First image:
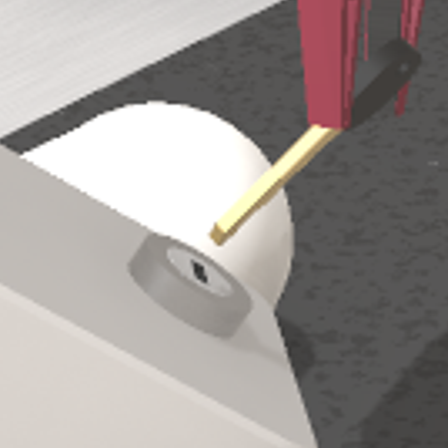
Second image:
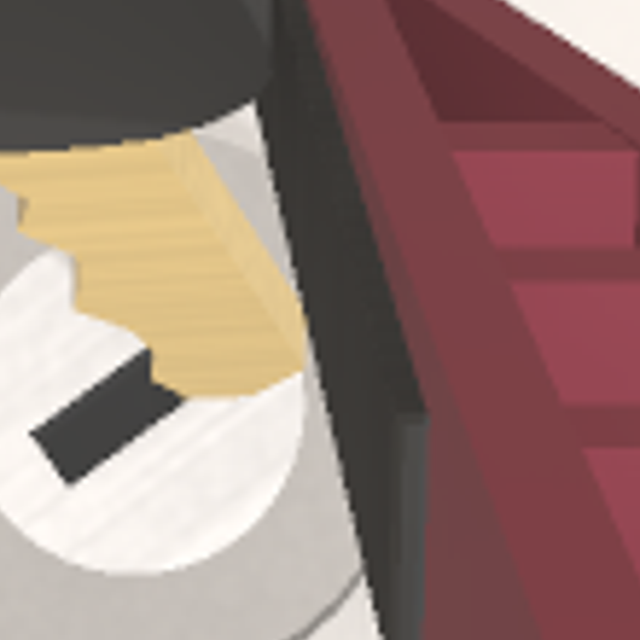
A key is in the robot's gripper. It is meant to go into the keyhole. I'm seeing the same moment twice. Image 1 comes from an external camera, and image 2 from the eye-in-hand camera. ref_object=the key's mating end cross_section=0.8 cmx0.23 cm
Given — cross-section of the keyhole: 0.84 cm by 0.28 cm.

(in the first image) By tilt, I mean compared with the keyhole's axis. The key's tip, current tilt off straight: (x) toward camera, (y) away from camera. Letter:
x

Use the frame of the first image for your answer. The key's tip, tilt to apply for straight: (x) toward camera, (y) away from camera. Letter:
y

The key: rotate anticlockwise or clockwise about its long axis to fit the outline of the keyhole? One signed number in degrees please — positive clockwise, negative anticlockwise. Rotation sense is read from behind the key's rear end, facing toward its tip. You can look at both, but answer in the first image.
-35
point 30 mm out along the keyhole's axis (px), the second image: (86, 272)
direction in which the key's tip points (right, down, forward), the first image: [-0.71, 0.70, 0.09]
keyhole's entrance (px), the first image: (199, 272)
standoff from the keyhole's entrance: 7 mm
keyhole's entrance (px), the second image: (132, 399)
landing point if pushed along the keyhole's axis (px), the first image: (191, 273)

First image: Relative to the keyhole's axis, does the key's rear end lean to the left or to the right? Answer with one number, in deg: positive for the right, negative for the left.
11
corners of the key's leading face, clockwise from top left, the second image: (189, 342), (249, 338), (250, 396), (189, 399)
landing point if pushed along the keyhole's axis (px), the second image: (225, 395)
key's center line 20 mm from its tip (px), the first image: (295, 160)

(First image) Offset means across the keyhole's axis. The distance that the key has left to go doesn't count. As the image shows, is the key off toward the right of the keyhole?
No
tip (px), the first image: (214, 241)
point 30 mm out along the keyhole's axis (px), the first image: (293, 134)
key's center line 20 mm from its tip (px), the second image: (96, 200)
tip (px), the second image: (219, 369)

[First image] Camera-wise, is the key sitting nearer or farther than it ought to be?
nearer
